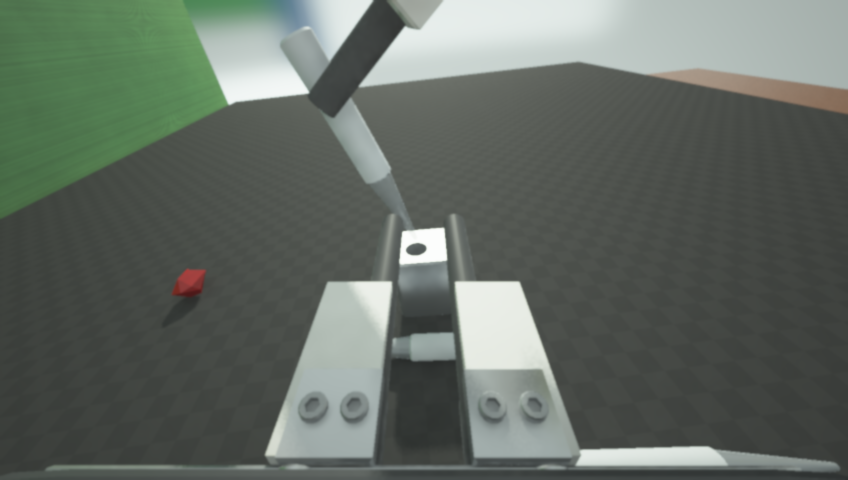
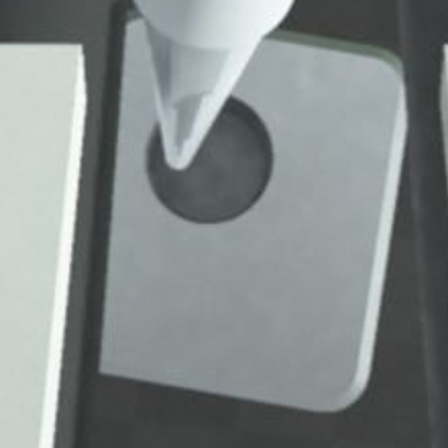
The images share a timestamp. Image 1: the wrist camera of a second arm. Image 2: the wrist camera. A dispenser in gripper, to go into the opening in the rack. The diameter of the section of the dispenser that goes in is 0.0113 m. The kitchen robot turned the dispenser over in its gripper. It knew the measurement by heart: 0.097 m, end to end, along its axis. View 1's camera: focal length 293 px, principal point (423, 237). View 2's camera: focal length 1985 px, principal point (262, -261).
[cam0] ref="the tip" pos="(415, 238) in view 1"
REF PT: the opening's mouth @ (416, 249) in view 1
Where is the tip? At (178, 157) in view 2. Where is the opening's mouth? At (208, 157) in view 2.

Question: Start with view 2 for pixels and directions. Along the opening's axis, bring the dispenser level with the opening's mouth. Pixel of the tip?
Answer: (179, 159)

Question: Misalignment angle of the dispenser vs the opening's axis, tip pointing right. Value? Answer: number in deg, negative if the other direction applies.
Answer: -5

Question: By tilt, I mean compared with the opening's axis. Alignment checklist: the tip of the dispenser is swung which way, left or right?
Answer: left

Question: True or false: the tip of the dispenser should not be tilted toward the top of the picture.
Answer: False

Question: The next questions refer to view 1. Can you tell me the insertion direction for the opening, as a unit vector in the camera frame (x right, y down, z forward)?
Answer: [0.09, 0.80, 0.59]

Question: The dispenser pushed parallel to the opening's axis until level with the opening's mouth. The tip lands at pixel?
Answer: (417, 252)

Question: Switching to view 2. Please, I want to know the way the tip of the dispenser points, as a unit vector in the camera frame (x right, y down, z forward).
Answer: [-0.10, 0.54, 0.84]

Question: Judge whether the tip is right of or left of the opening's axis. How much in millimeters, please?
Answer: 3 mm left

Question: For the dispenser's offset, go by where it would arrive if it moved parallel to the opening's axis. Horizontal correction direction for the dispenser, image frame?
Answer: right

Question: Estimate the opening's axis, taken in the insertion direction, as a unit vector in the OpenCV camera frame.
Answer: [-0.02, 0.23, 0.97]

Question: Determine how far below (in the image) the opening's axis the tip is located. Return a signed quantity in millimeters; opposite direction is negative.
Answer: 0

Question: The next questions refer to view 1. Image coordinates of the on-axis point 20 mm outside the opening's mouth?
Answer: (412, 218)

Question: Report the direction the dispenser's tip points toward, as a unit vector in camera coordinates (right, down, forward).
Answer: [0.43, 0.74, 0.53]

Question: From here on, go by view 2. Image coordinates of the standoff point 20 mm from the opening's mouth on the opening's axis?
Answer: (208, 151)

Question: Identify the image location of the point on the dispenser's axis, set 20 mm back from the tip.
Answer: (194, 70)
